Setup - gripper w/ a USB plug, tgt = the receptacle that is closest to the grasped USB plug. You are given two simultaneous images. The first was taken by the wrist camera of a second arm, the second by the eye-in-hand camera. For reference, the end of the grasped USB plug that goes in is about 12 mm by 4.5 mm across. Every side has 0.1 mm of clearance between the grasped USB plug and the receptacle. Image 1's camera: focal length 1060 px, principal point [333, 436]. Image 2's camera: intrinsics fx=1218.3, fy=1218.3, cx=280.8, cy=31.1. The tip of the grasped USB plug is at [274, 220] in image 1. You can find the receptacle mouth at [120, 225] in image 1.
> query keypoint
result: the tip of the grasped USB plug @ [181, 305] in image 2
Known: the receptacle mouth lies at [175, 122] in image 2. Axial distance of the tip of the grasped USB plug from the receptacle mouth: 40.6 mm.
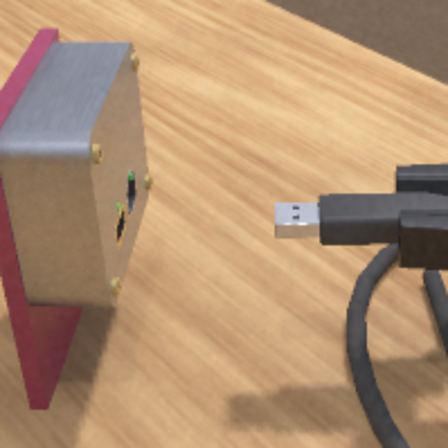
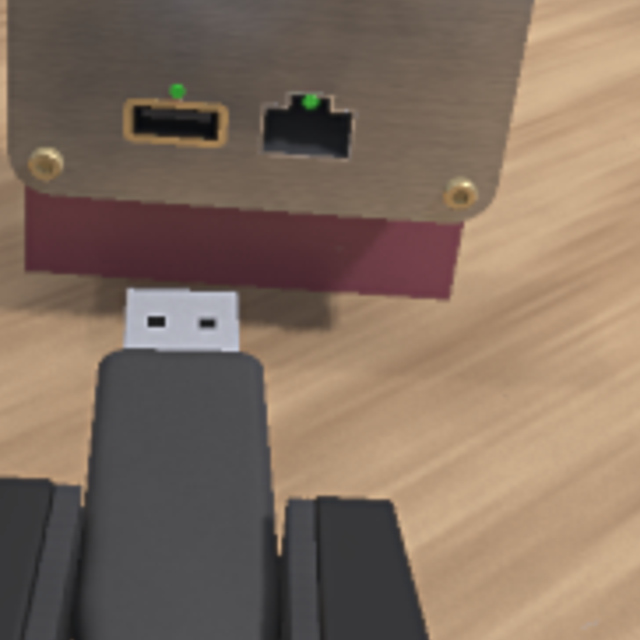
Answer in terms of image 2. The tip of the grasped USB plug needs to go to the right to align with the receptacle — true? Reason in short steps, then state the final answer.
Leading end at [181, 305], receptacle at [175, 122]
Gap along the axis ≈ 40.6 mm
Pushed straight in, it lands at [200, 124]
Its miss has a component of 24.4 px to the right
Scale that way ≈ 7.14 px/mm
Offset = 24.4 / 7.14 = 3.4 mm
Final answer: no

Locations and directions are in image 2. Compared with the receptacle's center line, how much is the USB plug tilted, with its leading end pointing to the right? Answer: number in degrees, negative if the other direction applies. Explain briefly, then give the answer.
Leading end at [181, 305]
30 mm back along its center line: [178, 520]
If it were straight, that would be at [158, 520]
The difference has a component of 20.1 px to the right
At about 11.38 px/mm, that's 20.1 / 11.38 = 1.8 mm
Its rear end leans asin(1.8 / 30) = 3° that way, so its leading end points to the left
Final answer: -3
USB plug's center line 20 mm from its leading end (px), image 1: [349, 219]
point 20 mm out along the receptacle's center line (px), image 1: [196, 226]
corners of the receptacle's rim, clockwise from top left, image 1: [123, 206], [125, 222], [118, 245], [115, 228]
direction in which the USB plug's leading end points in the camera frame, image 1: [-1.00, 0.03, -0.04]
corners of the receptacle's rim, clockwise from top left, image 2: [132, 104], [220, 111], [218, 140], [131, 134]
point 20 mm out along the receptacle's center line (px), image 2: [164, 201]
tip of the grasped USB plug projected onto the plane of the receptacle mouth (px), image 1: [122, 219]

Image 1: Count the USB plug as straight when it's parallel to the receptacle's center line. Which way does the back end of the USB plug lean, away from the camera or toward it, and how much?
Away from the camera, 3 degrees.

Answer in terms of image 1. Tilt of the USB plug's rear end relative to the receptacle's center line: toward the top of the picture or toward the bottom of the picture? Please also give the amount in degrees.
2° up
